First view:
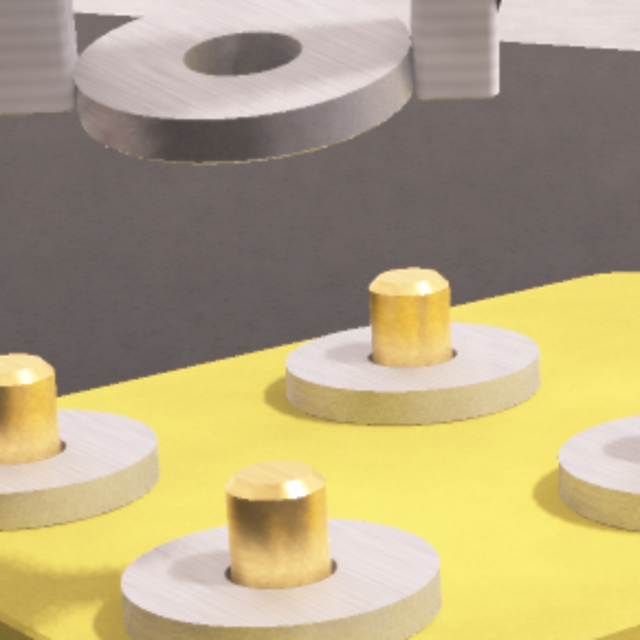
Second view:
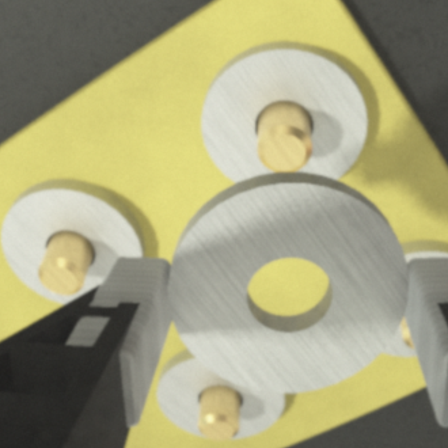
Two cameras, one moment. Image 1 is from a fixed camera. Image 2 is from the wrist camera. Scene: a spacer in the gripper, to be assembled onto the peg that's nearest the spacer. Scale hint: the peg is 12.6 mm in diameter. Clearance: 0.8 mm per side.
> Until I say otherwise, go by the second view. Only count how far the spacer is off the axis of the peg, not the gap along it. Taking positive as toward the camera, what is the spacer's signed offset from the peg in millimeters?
+2 mm
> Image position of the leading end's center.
(287, 280)
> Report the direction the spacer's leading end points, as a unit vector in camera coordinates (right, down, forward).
[-0.06, -0.24, 0.97]
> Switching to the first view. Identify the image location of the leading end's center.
(248, 97)
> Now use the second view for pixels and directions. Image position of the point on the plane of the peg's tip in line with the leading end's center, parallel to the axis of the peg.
(284, 146)
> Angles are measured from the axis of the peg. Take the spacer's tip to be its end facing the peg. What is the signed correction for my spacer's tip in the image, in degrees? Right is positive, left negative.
3°
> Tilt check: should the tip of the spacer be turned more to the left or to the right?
right
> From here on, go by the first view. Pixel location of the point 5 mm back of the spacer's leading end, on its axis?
(243, 58)
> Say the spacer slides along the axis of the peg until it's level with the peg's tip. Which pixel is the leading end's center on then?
(274, 476)
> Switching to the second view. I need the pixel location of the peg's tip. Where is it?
(284, 153)
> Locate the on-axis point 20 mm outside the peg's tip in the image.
(285, 201)
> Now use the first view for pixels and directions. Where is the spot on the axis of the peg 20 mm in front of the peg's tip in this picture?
(264, 317)
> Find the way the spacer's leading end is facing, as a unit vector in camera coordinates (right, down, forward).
[0.06, 0.88, 0.48]
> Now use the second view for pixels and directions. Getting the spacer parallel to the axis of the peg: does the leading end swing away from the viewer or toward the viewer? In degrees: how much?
11° toward
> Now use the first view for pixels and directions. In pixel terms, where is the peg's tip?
(274, 472)
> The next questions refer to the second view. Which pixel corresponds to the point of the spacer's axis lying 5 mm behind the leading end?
(289, 294)
